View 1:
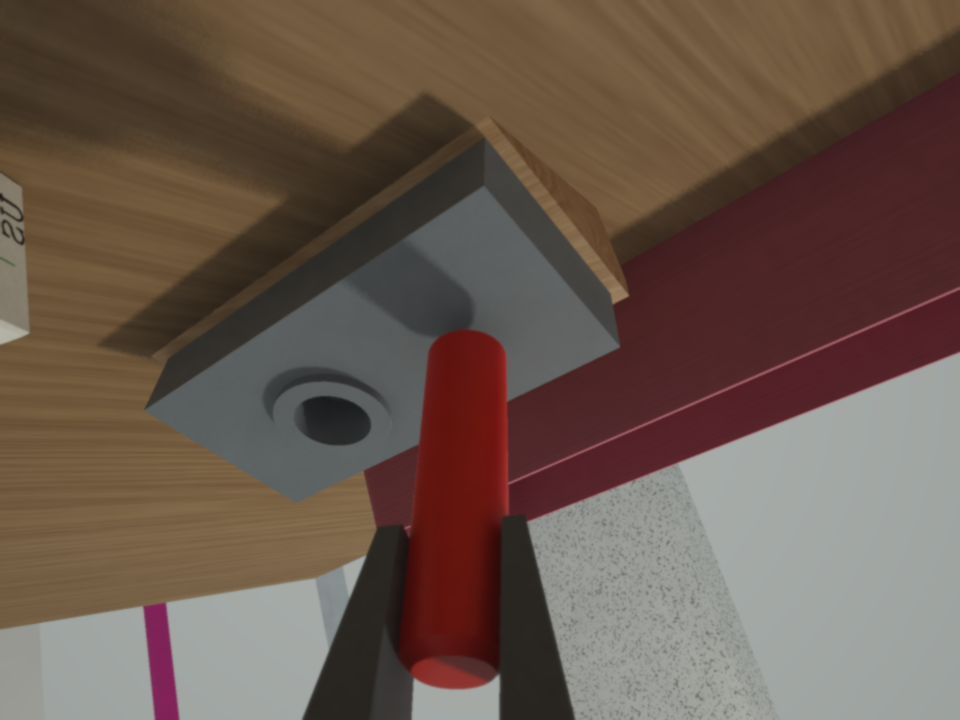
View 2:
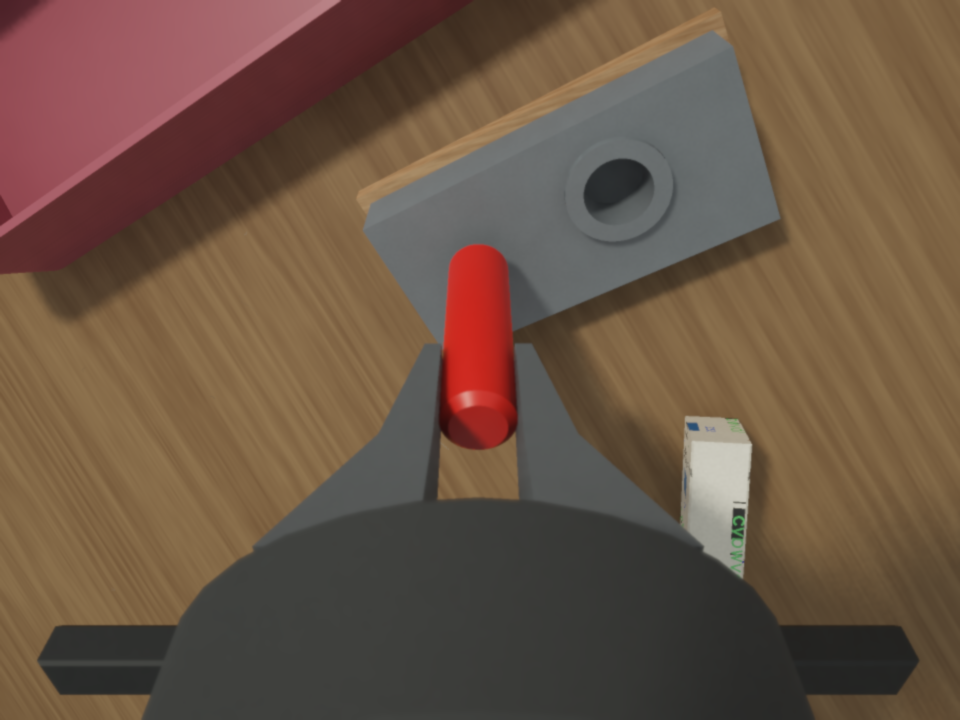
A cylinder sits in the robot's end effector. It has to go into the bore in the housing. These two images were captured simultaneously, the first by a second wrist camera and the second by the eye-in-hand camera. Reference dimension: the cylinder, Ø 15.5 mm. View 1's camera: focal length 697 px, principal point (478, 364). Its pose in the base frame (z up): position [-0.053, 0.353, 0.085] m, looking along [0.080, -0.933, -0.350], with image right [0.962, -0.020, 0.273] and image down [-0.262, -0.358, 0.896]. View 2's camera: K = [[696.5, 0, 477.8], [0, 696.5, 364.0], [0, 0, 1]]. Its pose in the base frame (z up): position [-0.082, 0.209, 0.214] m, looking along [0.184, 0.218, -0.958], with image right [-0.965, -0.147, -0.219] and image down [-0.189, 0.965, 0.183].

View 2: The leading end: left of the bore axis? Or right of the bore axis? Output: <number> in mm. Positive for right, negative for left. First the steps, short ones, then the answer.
Leading end at (478, 267), bore at (618, 192)
Gap along the axis ≈ 2.6 mm
Pushed straight in, it lands at (478, 262)
Its miss has a component of 150.2 px left
Scale that way ≈ 3.9 px/mm
Offset = 150.2 / 3.9 = 38.5 mm
So: -38.5
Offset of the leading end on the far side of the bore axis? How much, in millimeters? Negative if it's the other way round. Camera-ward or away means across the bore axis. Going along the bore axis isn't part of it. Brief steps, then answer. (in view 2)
View 2: leading end at (478, 267), bore at (618, 192)
View 1: leading end at (467, 351), bore at (332, 421)
Let g be the gap along the axis, d the offset away from view 2's camera, and s the offset to the right in view 2
s ≈ -38.6 mm
In view 2 it looks 2.6 mm out along the axis: 0.43 g + 0.88 d + 0.22 s = 2.6
In view 1 it looks -18.6 mm out along the axis: 0.78 g - 0.49 d + 0.39 s = -18.6
Solving: g = 2.6 mm, d = 11.3 mm
So: 11.3
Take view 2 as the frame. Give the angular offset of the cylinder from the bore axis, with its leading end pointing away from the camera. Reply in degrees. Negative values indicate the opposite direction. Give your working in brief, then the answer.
Leading end at (478, 267)
50 mm back along its center line: (478, 386)
If it were straight, that would be at (478, 384)
The difference has a component of 1.6 px farther from the camera
At about 3.84 px/mm, that's 1.6 / 3.84 = 0.4 mm
Its rear end leans asin(0.4 / 50) = 0° that way
So: 0
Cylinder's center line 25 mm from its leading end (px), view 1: (463, 451)
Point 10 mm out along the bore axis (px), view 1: (324, 457)
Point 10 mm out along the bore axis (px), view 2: (625, 209)
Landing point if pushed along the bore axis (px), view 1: (467, 342)
